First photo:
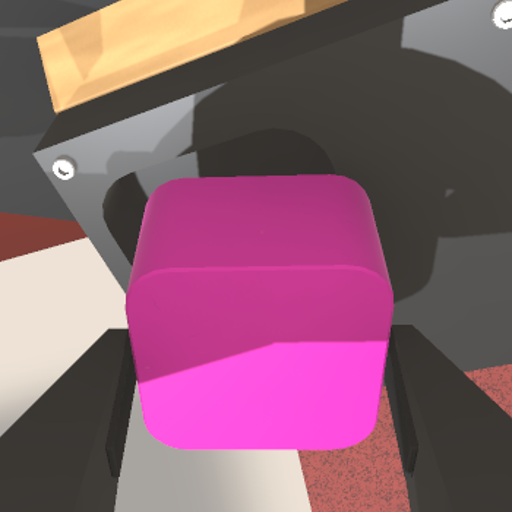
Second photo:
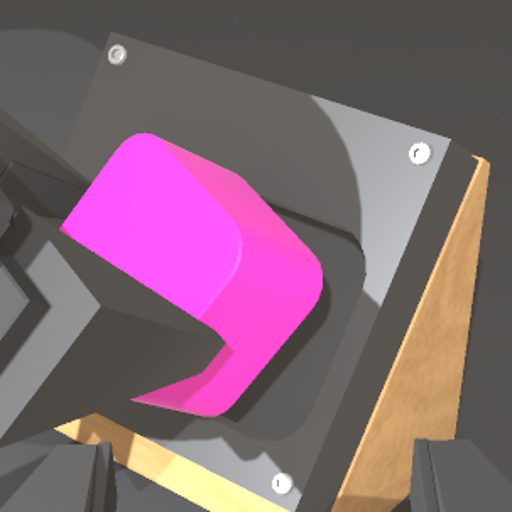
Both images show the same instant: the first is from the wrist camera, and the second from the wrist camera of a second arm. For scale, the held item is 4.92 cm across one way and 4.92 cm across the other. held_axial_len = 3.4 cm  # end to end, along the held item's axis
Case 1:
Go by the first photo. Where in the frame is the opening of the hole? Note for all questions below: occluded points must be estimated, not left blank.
(239, 251)
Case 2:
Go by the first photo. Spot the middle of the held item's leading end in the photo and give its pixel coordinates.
(257, 269)
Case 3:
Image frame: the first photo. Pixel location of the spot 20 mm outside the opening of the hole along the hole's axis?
(228, 306)
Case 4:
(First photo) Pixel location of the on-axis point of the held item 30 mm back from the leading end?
(258, 357)
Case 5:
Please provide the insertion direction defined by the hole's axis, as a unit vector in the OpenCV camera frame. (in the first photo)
[0.14, -0.68, 0.72]
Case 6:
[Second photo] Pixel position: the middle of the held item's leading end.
(217, 293)
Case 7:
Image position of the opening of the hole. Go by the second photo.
(243, 311)
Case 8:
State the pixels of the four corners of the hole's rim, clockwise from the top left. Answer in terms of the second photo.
(198, 172), (382, 240), (292, 458), (118, 374)
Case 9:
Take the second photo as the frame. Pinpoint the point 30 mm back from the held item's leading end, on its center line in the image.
(140, 267)
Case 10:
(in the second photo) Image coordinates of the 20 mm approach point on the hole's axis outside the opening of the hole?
(203, 297)
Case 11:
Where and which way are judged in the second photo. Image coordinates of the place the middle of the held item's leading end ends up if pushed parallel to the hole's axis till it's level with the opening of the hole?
(231, 298)
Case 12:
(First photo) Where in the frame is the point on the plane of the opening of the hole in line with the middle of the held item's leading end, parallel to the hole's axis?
(260, 251)
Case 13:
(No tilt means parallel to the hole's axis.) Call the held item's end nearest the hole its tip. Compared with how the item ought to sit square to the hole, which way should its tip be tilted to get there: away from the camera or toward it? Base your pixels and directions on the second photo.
Away from the camera
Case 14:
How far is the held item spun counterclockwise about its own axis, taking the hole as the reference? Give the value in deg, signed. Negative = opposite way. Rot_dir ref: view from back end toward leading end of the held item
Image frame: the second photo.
-21
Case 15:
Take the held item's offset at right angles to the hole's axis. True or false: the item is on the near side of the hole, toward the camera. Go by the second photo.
False
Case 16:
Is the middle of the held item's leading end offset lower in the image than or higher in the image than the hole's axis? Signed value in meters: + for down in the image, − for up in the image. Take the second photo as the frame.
-0.002
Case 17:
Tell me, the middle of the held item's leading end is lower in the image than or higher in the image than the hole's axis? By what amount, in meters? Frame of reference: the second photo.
Higher, 0.002 m
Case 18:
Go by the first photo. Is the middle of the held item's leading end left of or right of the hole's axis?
Right
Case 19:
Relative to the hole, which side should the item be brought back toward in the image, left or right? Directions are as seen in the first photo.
Left
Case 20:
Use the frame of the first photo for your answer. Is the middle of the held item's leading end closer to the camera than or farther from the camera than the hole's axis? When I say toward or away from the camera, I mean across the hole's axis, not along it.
Closer
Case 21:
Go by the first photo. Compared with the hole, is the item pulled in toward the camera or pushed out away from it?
Pulled in
